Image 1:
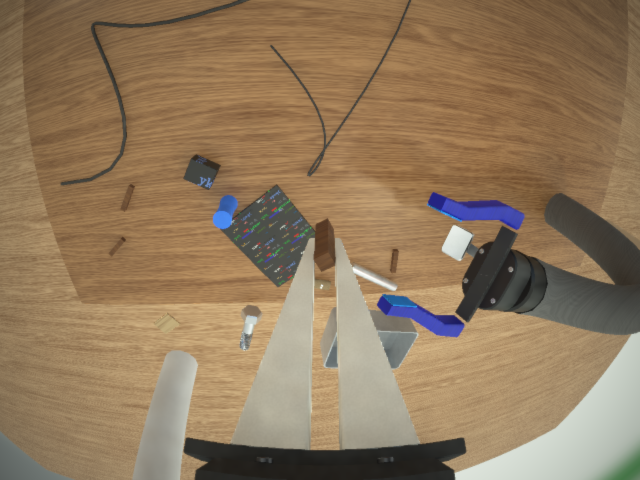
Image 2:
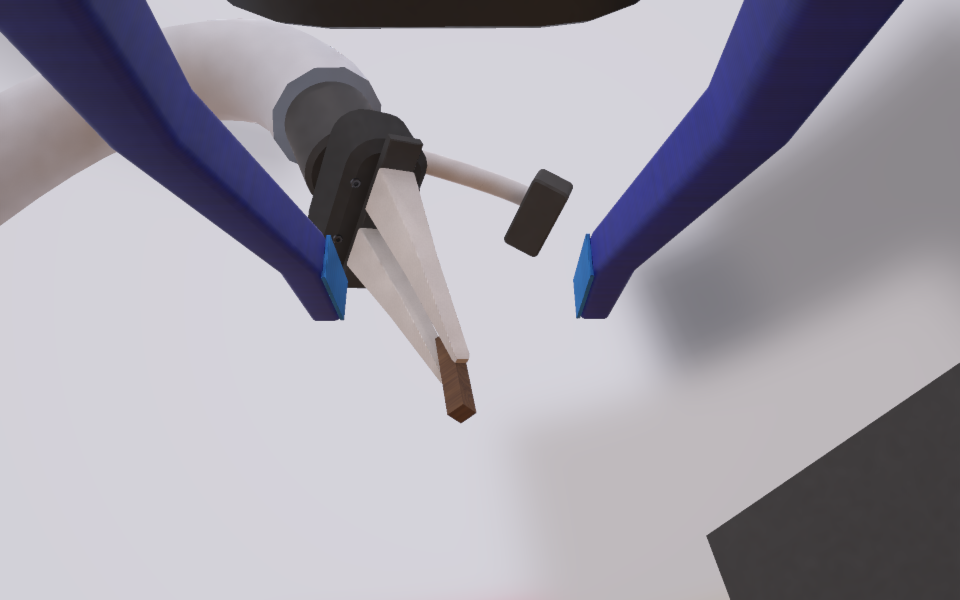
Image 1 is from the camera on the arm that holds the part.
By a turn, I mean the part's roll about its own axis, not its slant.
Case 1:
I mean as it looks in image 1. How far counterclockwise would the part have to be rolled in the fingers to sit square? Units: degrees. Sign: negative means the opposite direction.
-28

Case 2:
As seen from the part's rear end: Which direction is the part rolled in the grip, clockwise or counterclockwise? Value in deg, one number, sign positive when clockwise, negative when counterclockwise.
-28

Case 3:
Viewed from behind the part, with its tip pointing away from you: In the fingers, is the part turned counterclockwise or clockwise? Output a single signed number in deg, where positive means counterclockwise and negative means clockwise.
28

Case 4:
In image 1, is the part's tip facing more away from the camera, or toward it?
Away

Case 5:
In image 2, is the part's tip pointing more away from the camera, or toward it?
Toward
